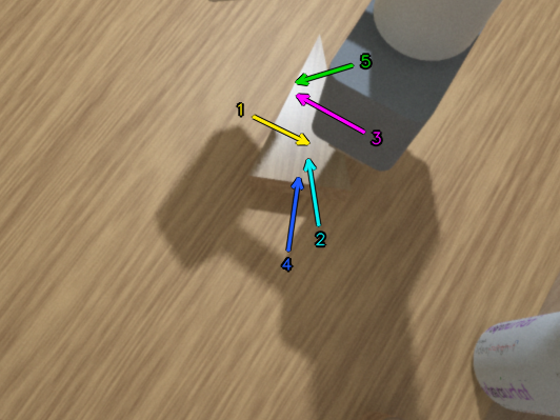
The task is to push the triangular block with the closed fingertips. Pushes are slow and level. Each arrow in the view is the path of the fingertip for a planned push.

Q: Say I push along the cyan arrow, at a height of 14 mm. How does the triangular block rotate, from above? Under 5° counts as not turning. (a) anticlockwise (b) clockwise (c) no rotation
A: c
